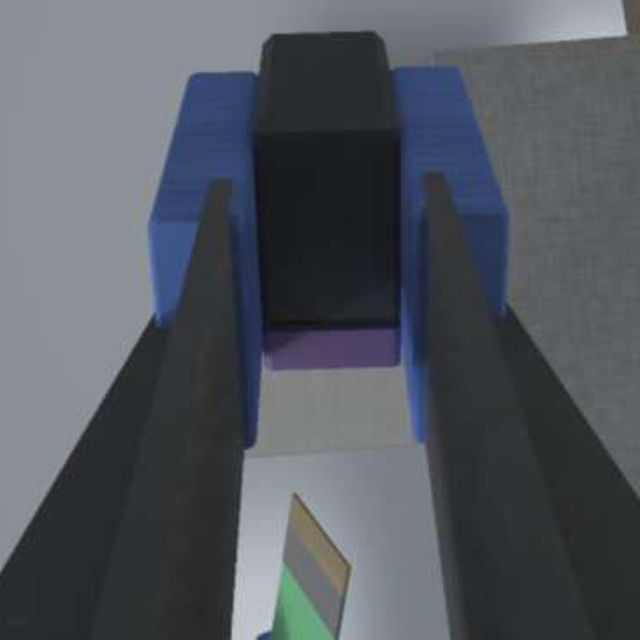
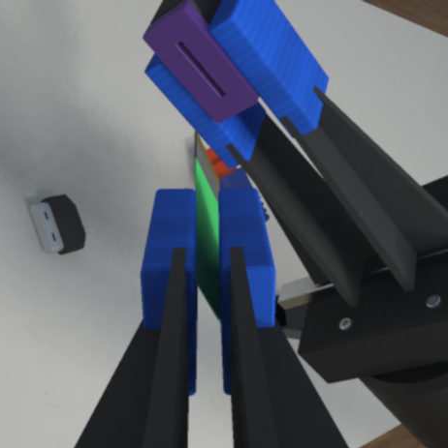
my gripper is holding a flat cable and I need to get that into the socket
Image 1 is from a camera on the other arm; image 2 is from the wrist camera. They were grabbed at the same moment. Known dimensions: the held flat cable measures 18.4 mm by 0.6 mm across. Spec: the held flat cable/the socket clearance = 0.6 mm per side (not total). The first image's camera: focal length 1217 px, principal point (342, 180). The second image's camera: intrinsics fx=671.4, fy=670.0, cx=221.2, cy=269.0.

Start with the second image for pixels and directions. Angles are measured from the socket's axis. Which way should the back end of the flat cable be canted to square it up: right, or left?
It should be canted left.
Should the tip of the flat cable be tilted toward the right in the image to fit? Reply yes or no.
yes
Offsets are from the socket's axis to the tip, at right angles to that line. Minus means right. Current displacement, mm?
-10.1 mm
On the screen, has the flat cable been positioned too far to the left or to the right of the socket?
It has been positioned too far to the right.
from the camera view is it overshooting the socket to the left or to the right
to the right
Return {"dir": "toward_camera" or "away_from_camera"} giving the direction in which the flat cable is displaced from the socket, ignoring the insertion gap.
{"dir": "away_from_camera"}
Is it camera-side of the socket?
No.
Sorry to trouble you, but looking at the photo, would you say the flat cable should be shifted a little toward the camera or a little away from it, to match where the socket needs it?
toward
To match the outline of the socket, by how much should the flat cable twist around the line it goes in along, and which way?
Anticlockwise, 22°.
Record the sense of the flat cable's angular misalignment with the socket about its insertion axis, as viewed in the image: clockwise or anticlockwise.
clockwise
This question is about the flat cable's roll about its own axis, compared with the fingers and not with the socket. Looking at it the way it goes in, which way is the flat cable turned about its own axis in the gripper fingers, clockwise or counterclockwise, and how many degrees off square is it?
18° counterclockwise
